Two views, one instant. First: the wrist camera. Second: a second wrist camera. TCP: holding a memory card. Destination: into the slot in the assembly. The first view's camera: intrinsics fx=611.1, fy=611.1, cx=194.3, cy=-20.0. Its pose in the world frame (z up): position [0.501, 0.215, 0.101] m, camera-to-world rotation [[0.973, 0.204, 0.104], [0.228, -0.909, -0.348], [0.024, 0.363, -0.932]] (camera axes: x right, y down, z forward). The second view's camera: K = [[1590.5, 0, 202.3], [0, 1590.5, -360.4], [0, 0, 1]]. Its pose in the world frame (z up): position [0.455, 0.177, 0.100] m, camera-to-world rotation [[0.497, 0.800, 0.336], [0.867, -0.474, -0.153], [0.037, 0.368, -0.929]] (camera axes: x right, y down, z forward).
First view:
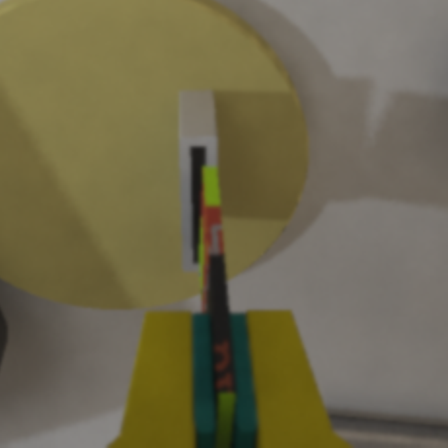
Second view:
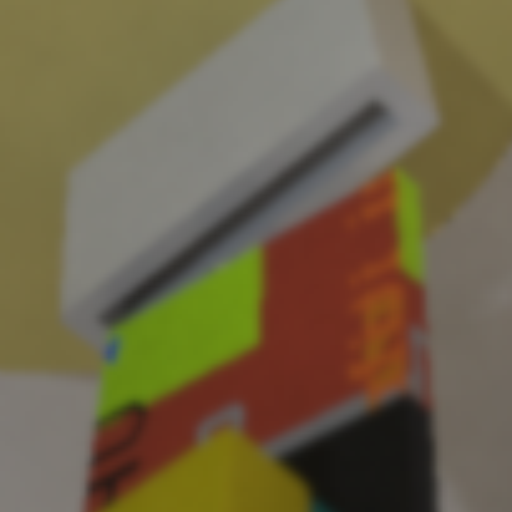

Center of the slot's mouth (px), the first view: (199, 207)
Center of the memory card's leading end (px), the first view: (207, 217)
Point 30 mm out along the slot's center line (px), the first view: (206, 384)
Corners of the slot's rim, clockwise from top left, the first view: (190, 146), (206, 145), (207, 263), (192, 264)
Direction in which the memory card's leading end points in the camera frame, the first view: [-0.04, -0.50, 0.86]
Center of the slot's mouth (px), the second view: (245, 222)
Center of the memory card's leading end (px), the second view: (256, 260)
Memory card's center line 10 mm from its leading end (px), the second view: (250, 402)
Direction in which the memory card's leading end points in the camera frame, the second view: [0.07, -0.47, 0.88]
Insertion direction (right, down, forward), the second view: [-0.04, -0.37, 0.93]
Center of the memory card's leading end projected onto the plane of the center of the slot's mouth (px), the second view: (254, 237)
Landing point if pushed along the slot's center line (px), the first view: (206, 209)
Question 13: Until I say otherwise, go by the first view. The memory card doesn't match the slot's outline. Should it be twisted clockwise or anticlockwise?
anticlockwise
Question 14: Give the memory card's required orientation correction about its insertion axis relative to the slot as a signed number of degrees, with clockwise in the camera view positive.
-2°
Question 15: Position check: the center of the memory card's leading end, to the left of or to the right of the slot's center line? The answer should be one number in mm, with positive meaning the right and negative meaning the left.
1
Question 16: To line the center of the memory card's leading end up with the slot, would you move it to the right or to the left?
Left
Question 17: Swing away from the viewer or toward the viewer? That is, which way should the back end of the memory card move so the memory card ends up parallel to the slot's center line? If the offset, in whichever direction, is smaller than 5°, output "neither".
Toward
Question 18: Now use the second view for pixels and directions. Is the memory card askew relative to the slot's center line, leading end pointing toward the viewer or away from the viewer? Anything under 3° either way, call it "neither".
Toward
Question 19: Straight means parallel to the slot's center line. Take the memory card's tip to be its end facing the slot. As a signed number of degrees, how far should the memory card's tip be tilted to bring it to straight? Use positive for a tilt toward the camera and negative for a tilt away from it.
-6°
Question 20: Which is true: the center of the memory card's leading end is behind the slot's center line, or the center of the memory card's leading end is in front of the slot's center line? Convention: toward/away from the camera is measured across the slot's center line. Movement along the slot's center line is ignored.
Behind
